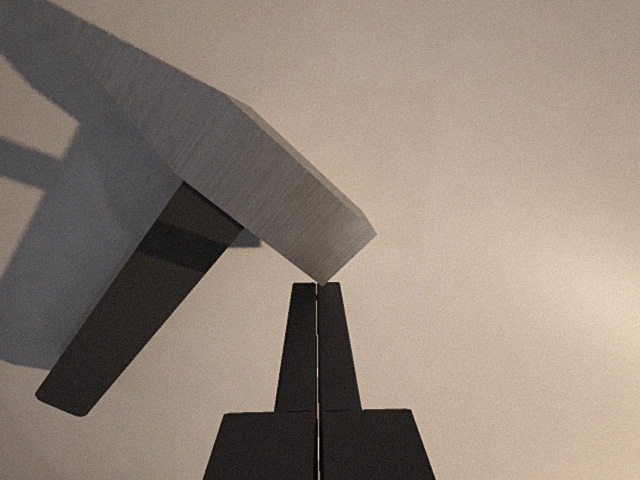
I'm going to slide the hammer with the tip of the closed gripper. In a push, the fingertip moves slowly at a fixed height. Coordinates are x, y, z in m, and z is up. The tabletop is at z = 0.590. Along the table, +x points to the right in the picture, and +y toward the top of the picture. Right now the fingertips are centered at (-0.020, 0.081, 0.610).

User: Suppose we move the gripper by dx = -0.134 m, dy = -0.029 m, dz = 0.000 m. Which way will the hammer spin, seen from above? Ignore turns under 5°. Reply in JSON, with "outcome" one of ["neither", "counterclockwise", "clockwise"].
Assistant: {"outcome": "clockwise"}

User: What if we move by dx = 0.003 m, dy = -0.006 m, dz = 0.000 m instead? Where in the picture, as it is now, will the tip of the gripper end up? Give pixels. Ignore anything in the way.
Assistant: (322, 299)

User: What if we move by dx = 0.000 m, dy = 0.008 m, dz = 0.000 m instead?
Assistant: (316, 274)

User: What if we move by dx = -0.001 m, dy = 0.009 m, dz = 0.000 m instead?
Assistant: (313, 272)
